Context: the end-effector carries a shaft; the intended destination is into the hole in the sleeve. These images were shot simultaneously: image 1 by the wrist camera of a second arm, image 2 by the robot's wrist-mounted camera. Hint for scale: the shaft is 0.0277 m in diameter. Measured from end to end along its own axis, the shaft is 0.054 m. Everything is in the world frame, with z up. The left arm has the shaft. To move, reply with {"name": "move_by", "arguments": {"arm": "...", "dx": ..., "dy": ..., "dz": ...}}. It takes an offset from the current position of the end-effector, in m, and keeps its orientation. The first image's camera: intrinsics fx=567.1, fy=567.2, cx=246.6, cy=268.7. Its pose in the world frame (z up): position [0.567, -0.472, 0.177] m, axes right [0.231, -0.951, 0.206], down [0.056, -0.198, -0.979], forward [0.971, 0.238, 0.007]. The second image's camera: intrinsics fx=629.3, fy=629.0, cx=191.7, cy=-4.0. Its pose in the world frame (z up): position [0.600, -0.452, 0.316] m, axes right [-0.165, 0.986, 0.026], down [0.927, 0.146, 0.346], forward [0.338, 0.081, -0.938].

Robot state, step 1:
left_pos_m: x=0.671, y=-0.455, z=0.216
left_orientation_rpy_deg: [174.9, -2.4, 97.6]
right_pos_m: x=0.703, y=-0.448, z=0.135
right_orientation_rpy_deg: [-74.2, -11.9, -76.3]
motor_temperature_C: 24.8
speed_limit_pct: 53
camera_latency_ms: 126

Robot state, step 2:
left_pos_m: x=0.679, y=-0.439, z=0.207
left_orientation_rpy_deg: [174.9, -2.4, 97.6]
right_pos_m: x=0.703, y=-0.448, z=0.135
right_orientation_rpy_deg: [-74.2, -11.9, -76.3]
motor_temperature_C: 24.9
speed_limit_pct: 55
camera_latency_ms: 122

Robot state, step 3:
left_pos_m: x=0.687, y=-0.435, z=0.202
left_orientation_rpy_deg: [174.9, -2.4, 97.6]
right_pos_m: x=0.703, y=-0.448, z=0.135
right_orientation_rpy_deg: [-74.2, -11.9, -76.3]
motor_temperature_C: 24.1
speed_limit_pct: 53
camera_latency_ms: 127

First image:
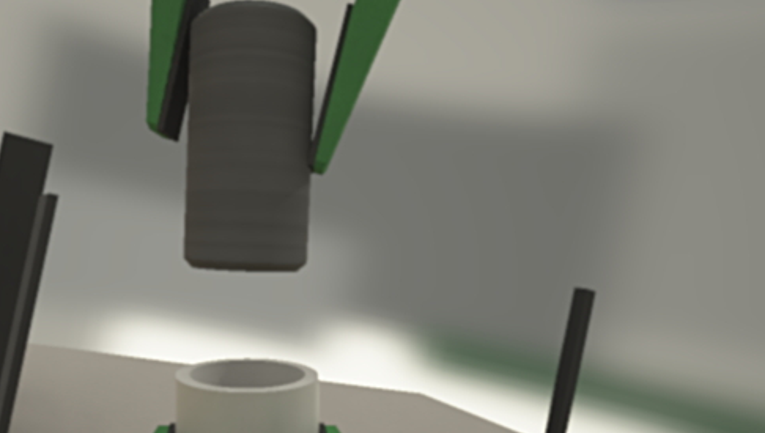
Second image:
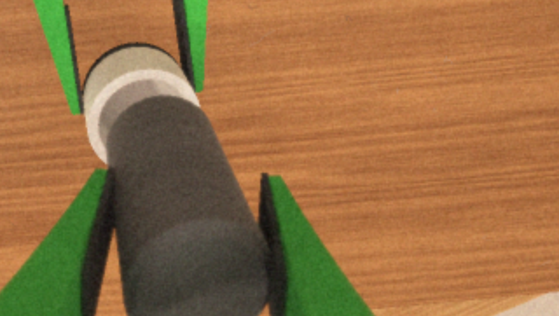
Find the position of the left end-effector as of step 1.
x=0.671, y=-0.455, z=0.216

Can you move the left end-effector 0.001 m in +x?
{"name": "move_by", "arguments": {"arm": "left", "dx": 0.001, "dy": 0.000, "dz": 0.000}}

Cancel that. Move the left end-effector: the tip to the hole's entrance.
{"name": "move_by", "arguments": {"arm": "left", "dx": 0.010, "dy": -0.003, "dz": -0.024}}
